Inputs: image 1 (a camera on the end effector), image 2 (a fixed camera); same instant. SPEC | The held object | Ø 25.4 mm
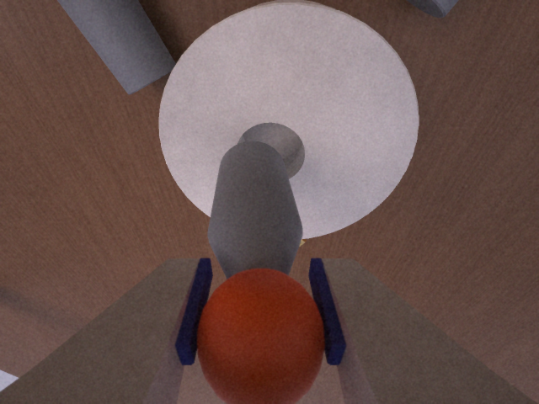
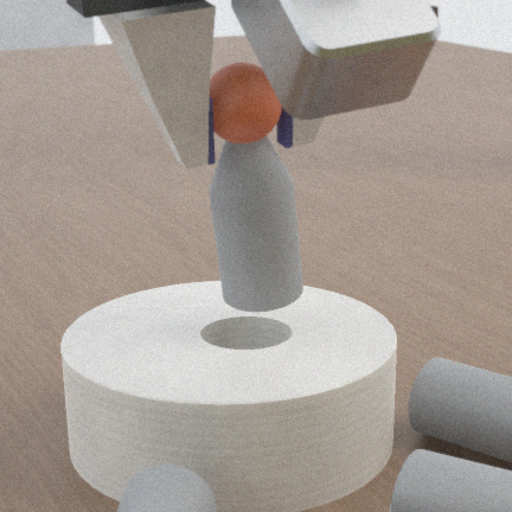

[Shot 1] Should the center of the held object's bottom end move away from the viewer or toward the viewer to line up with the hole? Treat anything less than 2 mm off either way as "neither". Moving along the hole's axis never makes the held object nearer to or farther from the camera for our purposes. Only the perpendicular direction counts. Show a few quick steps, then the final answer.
Shot 1: leading end at (252, 171), hole at (270, 155)
Shot 2: leading end at (263, 293), hole at (246, 332)
Let g be the gap along the axis, d the offset away from shot 1's camera, and s the offset to the right in shot 1
s ≈ -6.1 mm
In shot 1 it looks 6.8 mm out along the axis: 0.51 g + 0.86 d + 0.05 s = 6.8
In shot 2 it looks 12.2 mm out along the axis: 0.93 g + 0.35 d - 0.1 s = 12.2
Solving: g = 12.0 mm, d = 1.1 mm
So: neither
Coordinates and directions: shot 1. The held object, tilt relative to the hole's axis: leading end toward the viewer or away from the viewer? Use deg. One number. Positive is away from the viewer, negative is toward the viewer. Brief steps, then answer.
If it were straight, the held object would be seen about 35° from end-on
It's seen about 29° from end-on
Its rear end leans 35 - 29 = 6° toward the viewer, so its leading end points away from the viewer
So: 6
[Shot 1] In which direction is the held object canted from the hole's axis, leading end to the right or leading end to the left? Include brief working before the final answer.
Leading end at (252, 171)
50 mm back along its center line: (258, 281)
If it were straight, that would be at (227, 292)
The difference has a component of 28.5 px to the right
At about 4.41 px/mm, that's 28.5 / 4.41 = 6.5 mm
Its rear end leans asin(6.5 / 50) = 7° that way, so its leading end points to the left
So: Left
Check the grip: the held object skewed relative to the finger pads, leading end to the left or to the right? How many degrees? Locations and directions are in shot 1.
3 deg left
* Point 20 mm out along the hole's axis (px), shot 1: (266, 184)
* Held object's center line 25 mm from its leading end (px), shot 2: (255, 219)
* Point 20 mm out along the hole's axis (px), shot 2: (245, 271)
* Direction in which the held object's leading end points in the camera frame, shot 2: [0.10, 0.86, 0.51]
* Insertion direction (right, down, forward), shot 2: [0.01, 0.92, 0.38]
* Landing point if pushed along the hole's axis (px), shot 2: (263, 328)
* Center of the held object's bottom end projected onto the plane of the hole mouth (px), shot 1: (255, 156)
